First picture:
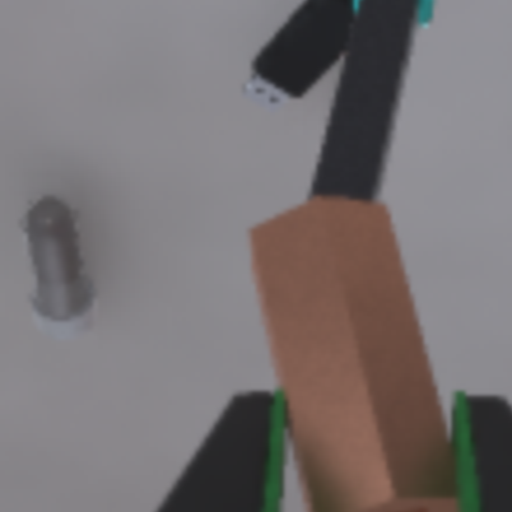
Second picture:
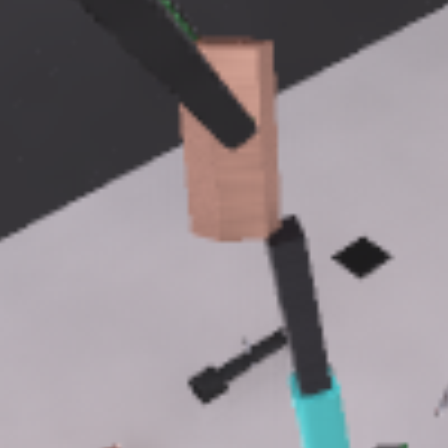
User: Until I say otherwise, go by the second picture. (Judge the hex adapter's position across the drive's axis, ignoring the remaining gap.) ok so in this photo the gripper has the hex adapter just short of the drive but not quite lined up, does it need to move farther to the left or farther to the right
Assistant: farther to the right

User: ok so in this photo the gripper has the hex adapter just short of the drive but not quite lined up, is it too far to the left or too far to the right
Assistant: too far to the left

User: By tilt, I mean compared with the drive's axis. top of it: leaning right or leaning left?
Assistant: right

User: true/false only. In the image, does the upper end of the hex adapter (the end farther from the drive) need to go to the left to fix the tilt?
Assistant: true

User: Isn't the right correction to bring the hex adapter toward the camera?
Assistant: No

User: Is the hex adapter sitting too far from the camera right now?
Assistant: No

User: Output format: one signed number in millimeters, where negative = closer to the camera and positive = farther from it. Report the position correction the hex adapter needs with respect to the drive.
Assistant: 2

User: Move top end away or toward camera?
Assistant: toward
